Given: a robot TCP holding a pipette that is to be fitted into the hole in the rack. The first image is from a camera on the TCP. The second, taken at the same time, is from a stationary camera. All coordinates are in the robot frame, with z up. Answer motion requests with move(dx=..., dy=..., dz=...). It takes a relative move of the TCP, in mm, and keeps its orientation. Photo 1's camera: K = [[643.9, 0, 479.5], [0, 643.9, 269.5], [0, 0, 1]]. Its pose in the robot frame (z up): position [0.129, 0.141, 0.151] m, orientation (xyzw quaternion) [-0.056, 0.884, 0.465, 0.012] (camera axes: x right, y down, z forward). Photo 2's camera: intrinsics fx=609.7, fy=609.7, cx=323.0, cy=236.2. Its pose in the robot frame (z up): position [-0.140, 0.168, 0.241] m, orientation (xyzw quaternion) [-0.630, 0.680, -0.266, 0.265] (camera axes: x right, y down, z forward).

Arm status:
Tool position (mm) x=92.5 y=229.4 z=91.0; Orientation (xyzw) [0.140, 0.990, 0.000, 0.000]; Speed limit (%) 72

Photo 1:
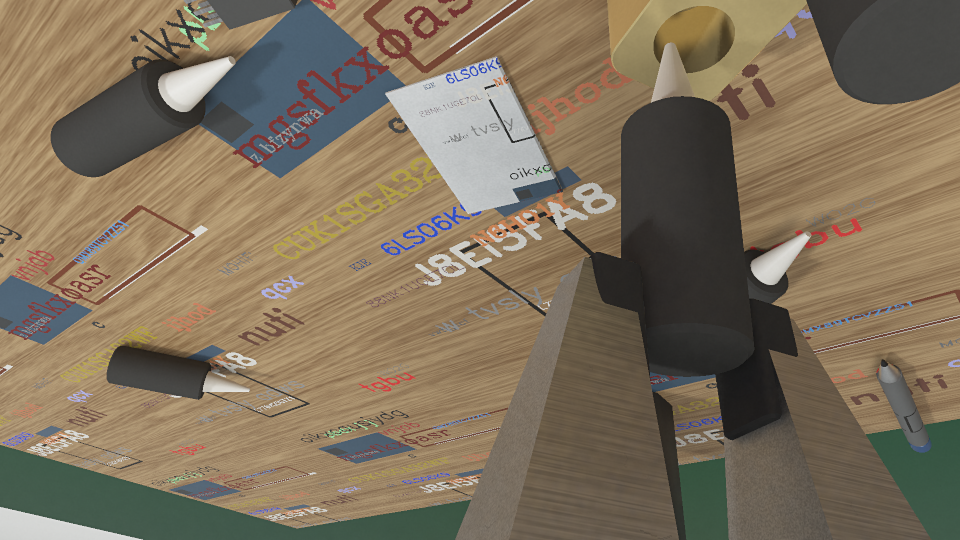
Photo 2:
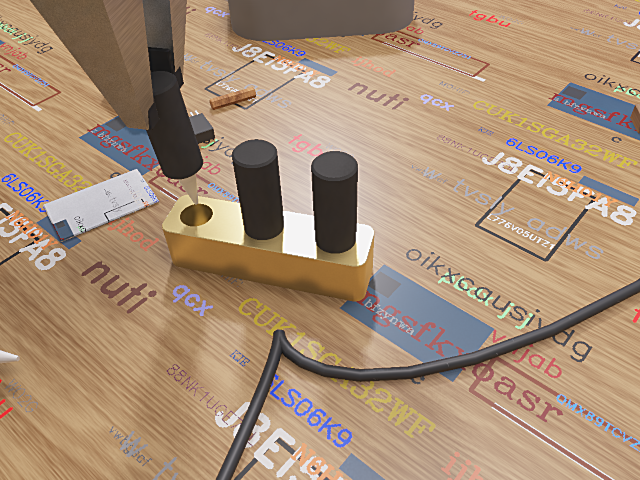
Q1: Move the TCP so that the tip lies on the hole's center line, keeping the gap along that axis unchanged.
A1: move(dx=-5.4, dy=0.1, dz=0.0)

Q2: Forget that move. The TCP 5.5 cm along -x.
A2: move(dx=-55.0, dy=0.0, dz=0.0)

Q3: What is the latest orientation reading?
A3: [0.140, 0.990, 0.000, 0.000]
